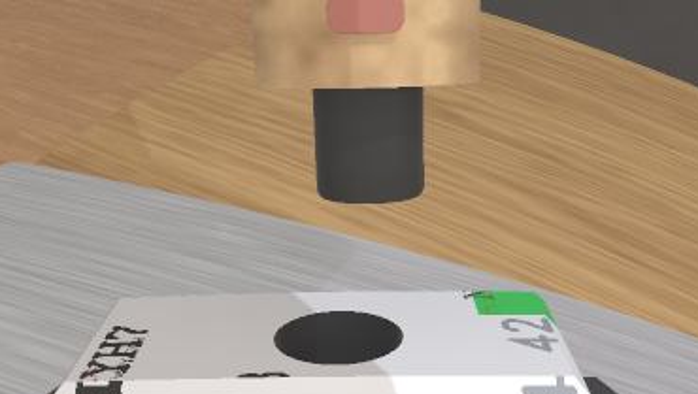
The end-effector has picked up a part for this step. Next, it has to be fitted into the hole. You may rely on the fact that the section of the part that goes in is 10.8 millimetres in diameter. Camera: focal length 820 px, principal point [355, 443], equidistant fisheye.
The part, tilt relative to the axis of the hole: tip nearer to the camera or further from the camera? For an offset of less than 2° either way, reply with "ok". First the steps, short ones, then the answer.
If it were straight, the part would be seen about 75° from end-on
It's seen about 78° from end-on
Its tail end leans 78 - 75 = 3° further from the camera, so its tip points nearer to the camera
Answer: nearer
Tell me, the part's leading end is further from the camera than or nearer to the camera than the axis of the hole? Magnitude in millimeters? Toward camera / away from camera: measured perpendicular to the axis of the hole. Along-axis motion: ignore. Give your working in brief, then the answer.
Tip at [370, 192], hole at [338, 336]
Gap along the axis ≈ 11.3 mm
Pushed straight in, it lands at [371, 295]
Its miss has a component of 39.7 px further from the camera
Scale that way ≈ 3.9 px/mm
Offset = 39.7 / 3.9 = 10.2 mm
Answer: further, 10.2 mm
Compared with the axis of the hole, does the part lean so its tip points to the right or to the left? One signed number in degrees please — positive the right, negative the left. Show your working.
Tip at [370, 192]
10 mm back along its center line: [368, 95]
If it were straight, that would be at [369, 95]
The difference has a component of 1.3 px to the left
At about 10.32 px/mm, that's 1.3 / 10.32 = 0.1 mm
Its tail end leans asin(0.1 / 10) = 1° that way, so its tip points to the right
Answer: 1
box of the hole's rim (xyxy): [273, 311, 403, 364]
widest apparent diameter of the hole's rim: 129 px
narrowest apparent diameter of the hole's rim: 54 px
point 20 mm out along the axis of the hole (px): [332, 126]
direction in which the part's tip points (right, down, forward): [0.03, 0.87, 0.49]
